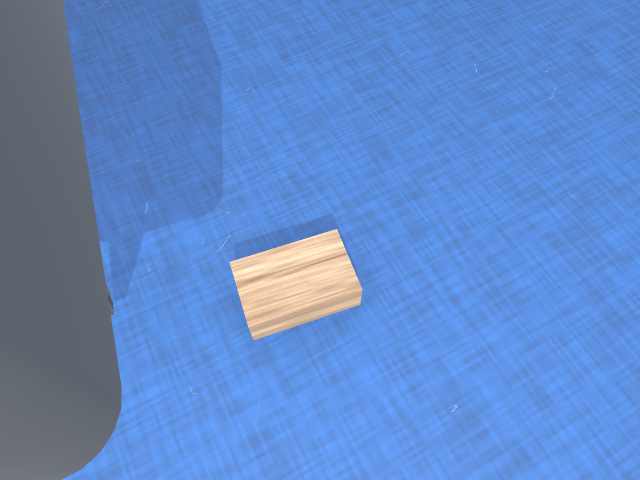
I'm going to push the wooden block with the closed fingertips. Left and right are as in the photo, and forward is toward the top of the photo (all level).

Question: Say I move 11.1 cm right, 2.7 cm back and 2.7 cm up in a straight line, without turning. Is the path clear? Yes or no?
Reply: Yes
